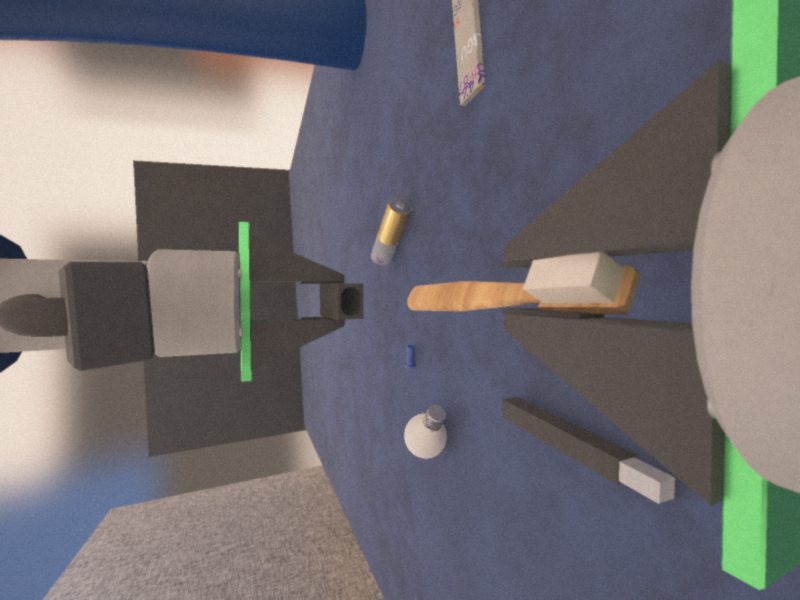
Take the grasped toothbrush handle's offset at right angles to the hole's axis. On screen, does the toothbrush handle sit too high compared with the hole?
Yes
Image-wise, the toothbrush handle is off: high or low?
High
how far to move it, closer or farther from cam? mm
closer, 11.6 mm
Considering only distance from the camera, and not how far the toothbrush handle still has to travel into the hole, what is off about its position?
It is too far from the camera
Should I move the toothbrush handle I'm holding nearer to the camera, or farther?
I should move it nearer.
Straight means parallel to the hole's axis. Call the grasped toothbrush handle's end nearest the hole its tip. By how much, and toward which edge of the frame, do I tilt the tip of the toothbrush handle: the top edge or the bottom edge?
2.2° toward the top edge
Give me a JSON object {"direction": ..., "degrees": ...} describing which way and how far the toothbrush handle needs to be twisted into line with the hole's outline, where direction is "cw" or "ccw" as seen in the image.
{"direction": "ccw", "degrees": 27.3}
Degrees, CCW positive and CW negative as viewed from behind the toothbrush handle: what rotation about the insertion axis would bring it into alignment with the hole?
27.3°
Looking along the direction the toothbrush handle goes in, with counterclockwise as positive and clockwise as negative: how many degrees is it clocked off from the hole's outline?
-27.3°
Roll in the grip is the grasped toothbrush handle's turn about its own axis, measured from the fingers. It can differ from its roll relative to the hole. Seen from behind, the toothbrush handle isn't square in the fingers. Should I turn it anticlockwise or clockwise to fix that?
anticlockwise
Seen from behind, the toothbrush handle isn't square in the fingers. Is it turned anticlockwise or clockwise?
clockwise
